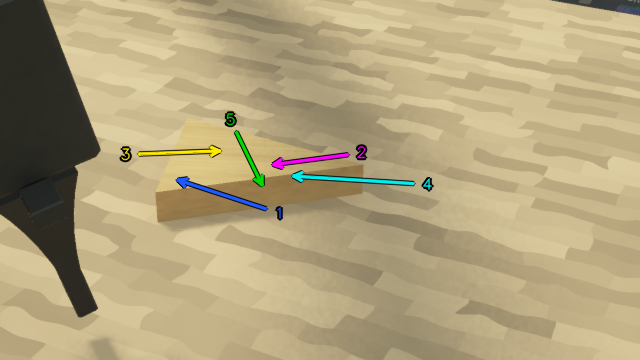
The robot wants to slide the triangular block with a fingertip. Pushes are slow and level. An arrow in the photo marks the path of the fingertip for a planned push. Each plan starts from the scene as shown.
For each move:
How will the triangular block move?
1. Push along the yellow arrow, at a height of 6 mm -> It slides, and turns clockwise by about 25° (seen from above).
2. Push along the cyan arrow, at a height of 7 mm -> It slides along with almost no turn.
